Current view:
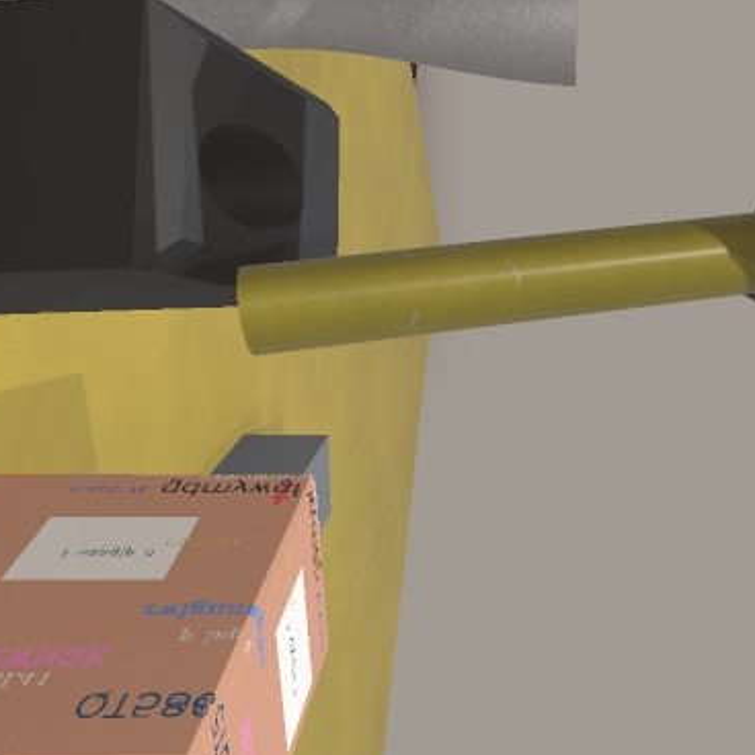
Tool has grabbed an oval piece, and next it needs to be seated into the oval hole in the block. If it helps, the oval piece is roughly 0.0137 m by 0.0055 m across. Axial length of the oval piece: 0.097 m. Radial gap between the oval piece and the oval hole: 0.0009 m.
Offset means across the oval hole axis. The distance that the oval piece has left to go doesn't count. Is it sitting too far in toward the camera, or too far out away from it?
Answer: Too far in toward the camera
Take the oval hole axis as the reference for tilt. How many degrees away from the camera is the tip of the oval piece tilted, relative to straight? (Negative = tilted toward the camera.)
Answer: -22°
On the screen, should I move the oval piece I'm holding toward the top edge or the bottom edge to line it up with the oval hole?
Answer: top
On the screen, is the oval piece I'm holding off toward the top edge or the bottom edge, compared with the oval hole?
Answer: bottom
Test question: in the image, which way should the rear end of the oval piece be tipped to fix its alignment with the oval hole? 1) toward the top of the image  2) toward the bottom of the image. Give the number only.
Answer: 2
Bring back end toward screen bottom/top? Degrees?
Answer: Toward screen bottom, 4°
